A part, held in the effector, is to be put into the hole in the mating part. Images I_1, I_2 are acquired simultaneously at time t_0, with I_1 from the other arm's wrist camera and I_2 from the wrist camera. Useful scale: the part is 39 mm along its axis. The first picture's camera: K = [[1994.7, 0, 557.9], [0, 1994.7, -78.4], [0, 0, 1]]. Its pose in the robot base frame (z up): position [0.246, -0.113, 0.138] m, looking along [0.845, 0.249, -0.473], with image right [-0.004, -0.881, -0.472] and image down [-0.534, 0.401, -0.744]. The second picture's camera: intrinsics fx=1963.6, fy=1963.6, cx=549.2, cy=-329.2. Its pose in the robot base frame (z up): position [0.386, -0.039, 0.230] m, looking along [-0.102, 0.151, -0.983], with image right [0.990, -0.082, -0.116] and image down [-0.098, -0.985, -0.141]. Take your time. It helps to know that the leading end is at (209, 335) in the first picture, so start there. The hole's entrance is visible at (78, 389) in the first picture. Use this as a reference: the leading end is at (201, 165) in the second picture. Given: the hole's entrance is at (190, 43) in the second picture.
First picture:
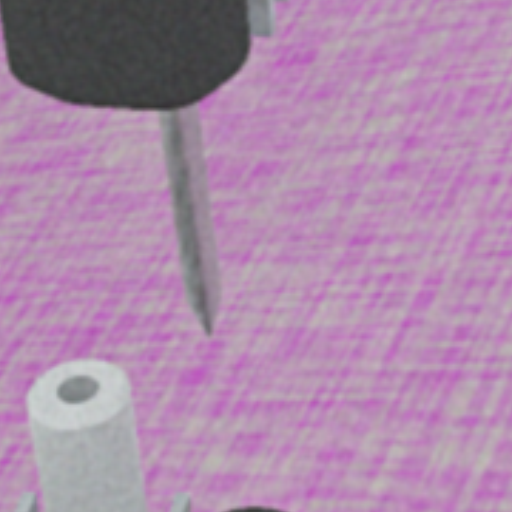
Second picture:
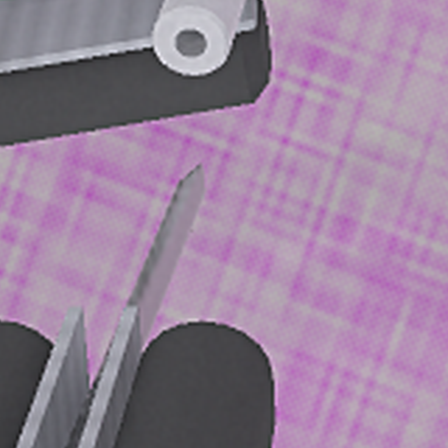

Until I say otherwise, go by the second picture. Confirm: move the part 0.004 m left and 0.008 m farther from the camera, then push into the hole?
Not yet. That move goes the wrong way. Tilt the part's rear end 3° right, pivoting on its leading end. Move the part 0.004 m left and 0.008 m closer to the camera. Then push it straight in.

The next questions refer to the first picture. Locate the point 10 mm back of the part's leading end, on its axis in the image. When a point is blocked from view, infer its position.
(192, 213)

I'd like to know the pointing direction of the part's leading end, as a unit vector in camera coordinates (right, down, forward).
[0.01, 0.84, 0.54]

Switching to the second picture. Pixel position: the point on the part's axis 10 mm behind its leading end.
(170, 239)

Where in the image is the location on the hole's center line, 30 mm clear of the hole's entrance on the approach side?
(111, 271)

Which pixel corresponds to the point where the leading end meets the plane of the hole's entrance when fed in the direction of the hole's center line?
(210, 134)

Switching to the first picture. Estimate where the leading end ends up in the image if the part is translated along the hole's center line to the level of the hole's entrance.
(215, 388)
